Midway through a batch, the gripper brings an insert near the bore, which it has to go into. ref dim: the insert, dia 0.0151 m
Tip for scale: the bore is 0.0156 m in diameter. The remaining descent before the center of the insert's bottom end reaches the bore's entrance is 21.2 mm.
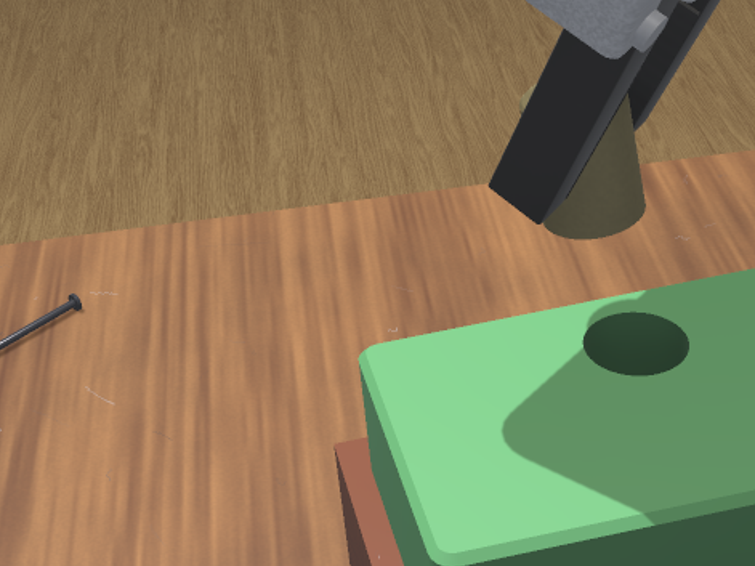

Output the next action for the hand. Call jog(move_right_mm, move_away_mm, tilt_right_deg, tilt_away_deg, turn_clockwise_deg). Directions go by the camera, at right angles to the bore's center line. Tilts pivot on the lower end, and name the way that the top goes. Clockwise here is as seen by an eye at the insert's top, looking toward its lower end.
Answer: jog(5.9, -3.8, 8, -1, 0)

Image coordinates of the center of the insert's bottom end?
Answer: (593,211)

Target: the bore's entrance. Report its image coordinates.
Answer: (635,343)

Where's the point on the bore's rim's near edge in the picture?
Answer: (636,375)

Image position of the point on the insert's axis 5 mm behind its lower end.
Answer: (587,182)

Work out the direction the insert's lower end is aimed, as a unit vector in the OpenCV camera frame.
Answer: [0.26, 0.86, 0.43]

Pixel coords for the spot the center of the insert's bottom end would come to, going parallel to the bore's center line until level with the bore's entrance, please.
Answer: (595,326)

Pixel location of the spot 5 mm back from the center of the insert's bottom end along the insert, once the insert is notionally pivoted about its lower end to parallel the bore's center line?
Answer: (592,182)
